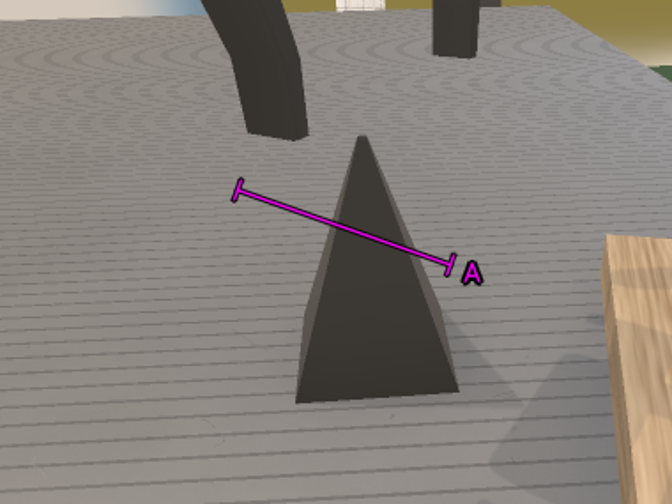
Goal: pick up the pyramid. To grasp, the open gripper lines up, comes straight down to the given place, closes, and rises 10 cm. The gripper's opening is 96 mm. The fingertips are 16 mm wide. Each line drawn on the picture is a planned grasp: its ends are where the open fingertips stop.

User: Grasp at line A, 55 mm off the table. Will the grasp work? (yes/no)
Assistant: no
